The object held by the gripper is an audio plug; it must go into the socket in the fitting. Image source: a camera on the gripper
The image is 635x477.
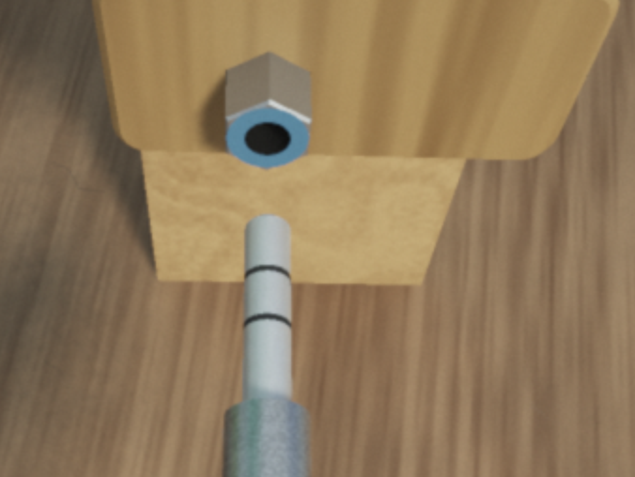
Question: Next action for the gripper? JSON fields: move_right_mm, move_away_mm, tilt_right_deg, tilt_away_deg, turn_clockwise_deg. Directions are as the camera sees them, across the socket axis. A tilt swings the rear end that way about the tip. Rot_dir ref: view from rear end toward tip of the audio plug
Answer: {"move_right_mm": 0.1, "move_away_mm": 0.0, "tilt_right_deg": 0, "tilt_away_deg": 0, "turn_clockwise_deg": 0}
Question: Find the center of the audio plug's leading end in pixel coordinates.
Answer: [267, 224]
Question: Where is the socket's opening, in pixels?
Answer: [267, 139]
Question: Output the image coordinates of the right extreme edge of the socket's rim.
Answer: [291, 138]
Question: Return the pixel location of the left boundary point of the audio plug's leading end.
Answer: [251, 224]
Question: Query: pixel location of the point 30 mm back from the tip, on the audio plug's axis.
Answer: [267, 417]
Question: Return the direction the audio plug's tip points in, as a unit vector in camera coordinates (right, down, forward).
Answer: [0.00, -0.92, 0.39]
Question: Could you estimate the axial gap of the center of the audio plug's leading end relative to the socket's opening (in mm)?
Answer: 15.2 mm
